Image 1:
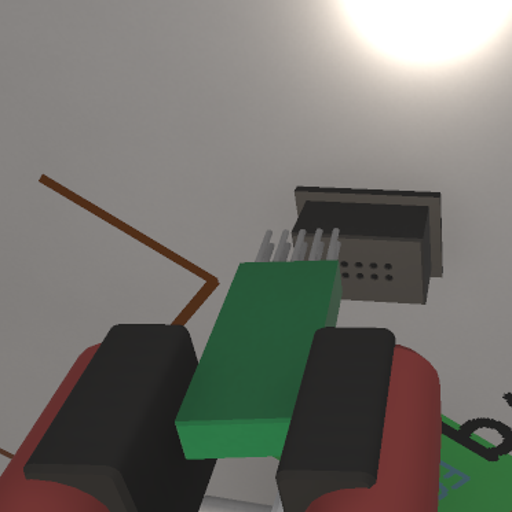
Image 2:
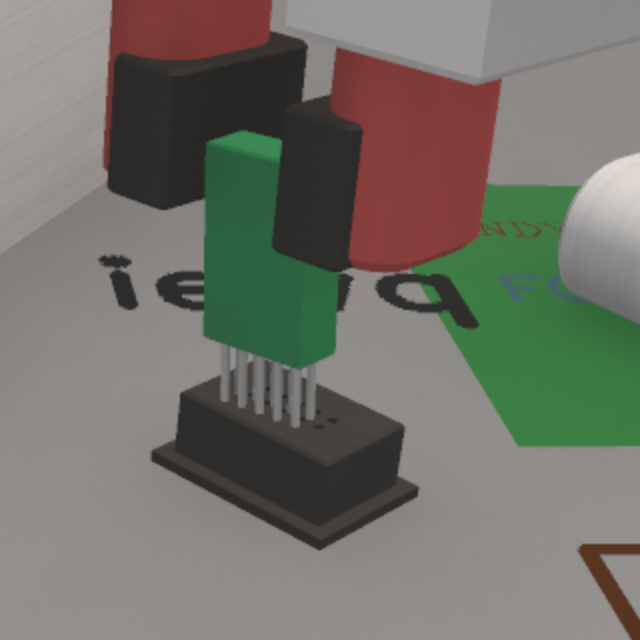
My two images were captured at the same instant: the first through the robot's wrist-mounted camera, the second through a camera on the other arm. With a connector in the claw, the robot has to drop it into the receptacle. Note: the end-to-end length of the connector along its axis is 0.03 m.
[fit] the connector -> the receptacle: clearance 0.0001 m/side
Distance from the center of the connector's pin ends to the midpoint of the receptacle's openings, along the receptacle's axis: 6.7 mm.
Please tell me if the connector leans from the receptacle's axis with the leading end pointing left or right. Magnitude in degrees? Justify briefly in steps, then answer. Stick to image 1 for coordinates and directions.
Leading end at x=303, y=238
20 mm back along its center line: x=268, y=356
If it were straight, that would be at x=251, y=355
The difference has a component of 16.2 px right
At about 8.22 px/mm, that's 16.2 / 8.22 = 2.0 mm
Its back end leans asin(2.0 / 20) = 6° that way, so its leading end points left
Answer: Left, 6°
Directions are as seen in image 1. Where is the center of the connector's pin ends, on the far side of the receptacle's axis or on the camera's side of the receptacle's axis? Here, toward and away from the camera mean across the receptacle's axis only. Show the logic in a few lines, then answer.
Image 1: leading end at x=303, y=238, receptacle at x=359, y=270
Image 2: leading end at x=266, y=409, receptacle at x=292, y=406
Let g be the gap along the axis, d the offset away from image 1's camera, and s the offset to the right in image 1
s ≈ -10.3 mm
In image 1 it looks -2.3 mm out along the axis: 0.74 g + 0.67 d + 0.04 s = -2.3
In image 2 it looks -2.8 mm across the axis (right is positive): 0.83 d - 0.55 s = -2.8
Solving: g = 6.7 mm, d = -10.2 mm
Answer: Camera's side
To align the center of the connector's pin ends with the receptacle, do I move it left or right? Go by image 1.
Right
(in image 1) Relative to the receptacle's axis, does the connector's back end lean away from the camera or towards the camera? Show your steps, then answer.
Leading end at x=303, y=238
20 mm back along its center line: x=268, y=356
If it were straight, that would be at x=251, y=355
The difference has a component of 4.2 px towards the camera
At about 5.44 px/mm, that's 4.2 / 5.44 = 0.8 mm
Its back end leans asin(0.8 / 20) = 2° that way, so its leading end points away from the camera
Answer: Towards
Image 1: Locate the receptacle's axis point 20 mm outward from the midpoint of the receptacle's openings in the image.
x=326, y=380
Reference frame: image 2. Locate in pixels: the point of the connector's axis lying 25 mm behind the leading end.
x=272, y=193
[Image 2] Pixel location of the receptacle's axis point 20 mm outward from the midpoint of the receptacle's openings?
x=312, y=252
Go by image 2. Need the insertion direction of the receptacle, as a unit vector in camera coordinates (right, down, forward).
[-0.07, 0.87, 0.49]
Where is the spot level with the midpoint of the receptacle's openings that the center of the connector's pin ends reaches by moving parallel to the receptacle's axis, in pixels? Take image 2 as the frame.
x=260, y=461
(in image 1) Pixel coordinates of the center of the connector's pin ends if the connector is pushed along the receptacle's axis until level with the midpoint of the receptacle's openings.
x=316, y=208
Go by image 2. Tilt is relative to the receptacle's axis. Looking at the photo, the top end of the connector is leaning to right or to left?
left
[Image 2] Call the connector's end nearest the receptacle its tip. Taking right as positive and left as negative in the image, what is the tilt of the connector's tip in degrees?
5°
